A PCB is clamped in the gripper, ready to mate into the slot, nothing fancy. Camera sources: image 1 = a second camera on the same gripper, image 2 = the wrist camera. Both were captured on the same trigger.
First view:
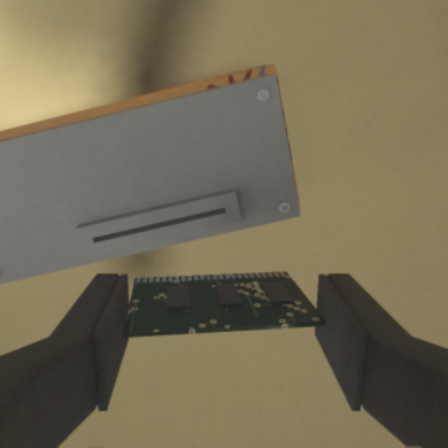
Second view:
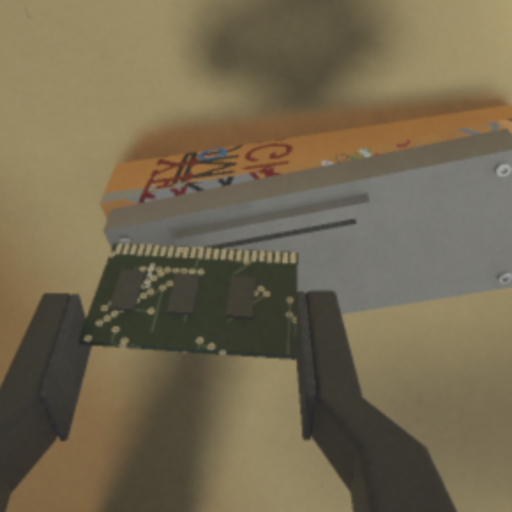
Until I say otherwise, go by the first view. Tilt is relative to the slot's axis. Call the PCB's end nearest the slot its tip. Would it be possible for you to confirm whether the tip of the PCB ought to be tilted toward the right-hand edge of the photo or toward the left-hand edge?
It ought to be tilted toward the right-hand edge.

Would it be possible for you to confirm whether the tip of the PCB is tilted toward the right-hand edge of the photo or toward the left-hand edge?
It is tilted toward the left-hand edge.

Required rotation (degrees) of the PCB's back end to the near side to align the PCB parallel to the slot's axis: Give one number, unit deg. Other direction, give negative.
-7.9

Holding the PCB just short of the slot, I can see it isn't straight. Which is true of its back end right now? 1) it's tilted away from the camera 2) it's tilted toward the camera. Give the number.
2

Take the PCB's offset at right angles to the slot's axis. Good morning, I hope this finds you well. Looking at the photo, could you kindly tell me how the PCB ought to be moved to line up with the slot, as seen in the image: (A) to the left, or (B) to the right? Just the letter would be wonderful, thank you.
A

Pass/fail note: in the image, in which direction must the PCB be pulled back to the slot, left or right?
Left

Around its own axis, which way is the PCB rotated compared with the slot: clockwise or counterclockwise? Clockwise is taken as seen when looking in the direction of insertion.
clockwise

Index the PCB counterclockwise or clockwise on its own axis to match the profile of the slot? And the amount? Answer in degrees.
counterclockwise, 13.5°

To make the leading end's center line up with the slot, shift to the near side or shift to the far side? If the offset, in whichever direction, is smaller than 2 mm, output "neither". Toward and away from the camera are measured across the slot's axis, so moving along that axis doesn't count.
near side

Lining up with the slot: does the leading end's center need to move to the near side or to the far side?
near side
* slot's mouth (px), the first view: (158, 225)
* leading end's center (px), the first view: (212, 276)
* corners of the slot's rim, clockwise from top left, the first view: (92, 237), (224, 207), (226, 212), (93, 243)
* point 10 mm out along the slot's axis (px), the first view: (155, 237)
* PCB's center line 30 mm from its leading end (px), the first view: (226, 327)
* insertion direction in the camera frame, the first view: [-0.02, -0.27, 0.96]
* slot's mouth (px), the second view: (273, 236)
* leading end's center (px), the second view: (204, 249)
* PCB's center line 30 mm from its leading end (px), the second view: (185, 347)
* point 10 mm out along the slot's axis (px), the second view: (273, 258)
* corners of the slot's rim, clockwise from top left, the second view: (193, 248), (355, 218), (356, 223), (195, 253)
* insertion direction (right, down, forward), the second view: [0.03, -0.54, 0.84]
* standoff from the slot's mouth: 18.1 mm
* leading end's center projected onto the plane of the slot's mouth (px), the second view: (209, 209)
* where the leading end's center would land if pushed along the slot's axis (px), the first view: (209, 250)
